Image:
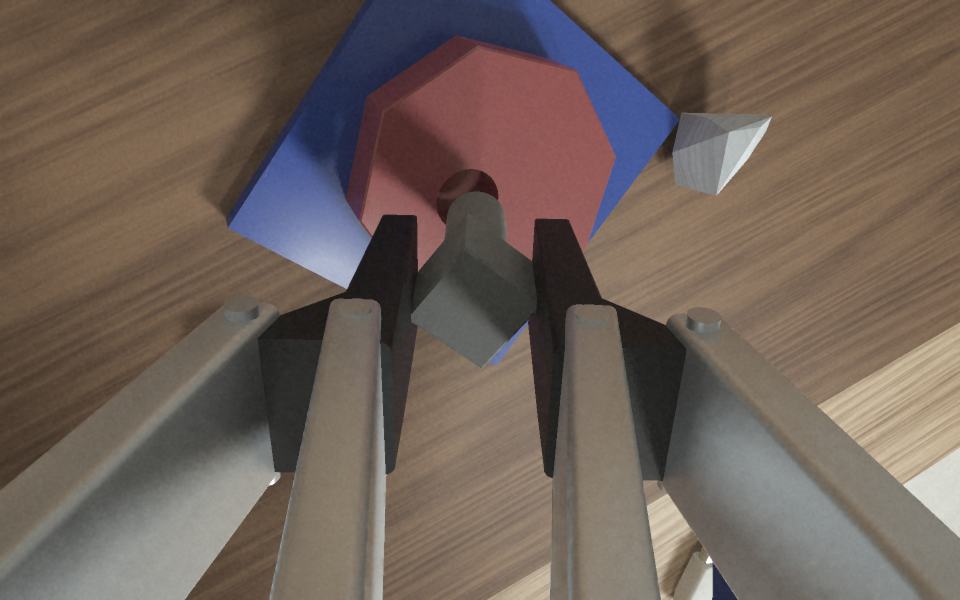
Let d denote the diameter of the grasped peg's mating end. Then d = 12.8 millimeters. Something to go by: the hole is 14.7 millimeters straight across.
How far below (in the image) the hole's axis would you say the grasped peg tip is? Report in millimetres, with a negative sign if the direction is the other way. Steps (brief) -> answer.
Leading end at [476, 219], hole at [467, 200]
Gap along the axis ≈ 5.3 mm
Pushed straight in, it lands at [468, 210]
Its miss has a component of 10.0 px toward the bottom of the picture
Scale that way ≈ 4.19 px/mm
Offset = 10.0 / 4.19 = 2.4 mm
=> 2.4
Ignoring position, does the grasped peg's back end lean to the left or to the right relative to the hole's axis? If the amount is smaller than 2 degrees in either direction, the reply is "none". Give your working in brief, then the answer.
Leading end at [476, 219]
30 mm back along its center line: [474, 281]
If it were straight, that would be at [532, 275]
The difference has a component of 54.0 px to the left
At about 5.05 px/mm, that's 54.0 / 5.05 = 10.7 mm
Its back end leans asin(10.7 / 30) = 21° that way, so its leading end points to the right
=> Left
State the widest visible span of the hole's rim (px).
66 px
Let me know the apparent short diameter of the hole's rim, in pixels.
58 px
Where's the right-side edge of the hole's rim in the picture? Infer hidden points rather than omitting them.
[498, 196]
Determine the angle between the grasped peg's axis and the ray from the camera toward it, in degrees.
22 degrees
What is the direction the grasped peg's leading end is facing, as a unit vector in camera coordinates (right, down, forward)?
[0.00, -0.47, 0.88]
